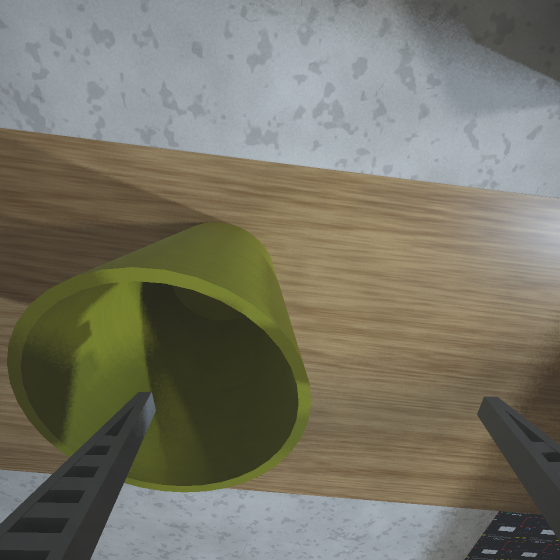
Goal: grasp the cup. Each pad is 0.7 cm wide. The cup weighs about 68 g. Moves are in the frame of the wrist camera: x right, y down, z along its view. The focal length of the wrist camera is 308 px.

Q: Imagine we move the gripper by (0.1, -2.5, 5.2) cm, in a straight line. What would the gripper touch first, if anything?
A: Nothing
